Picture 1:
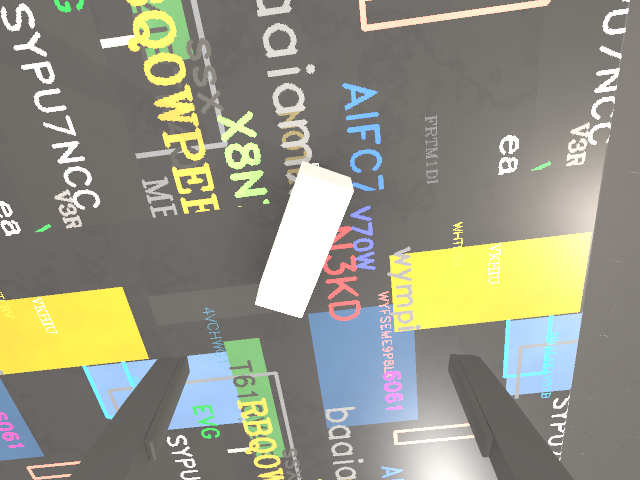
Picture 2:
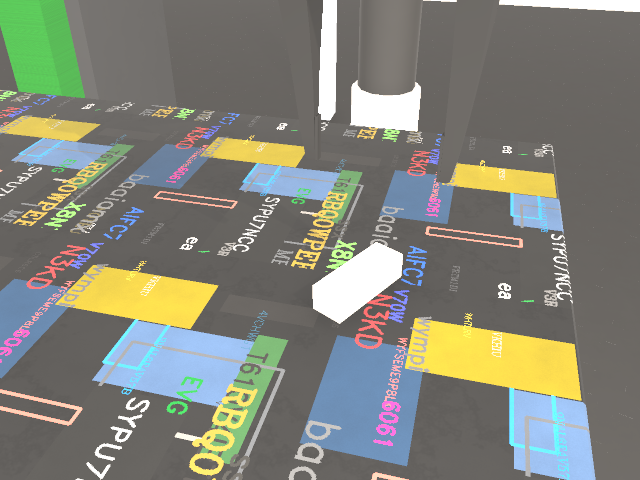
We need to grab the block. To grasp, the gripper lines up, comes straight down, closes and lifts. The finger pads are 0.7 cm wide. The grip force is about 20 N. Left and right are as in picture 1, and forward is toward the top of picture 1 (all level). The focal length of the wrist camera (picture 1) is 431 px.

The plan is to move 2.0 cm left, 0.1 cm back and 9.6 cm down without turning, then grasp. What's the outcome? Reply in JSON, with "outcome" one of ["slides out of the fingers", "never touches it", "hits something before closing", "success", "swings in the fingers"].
{"outcome": "success"}
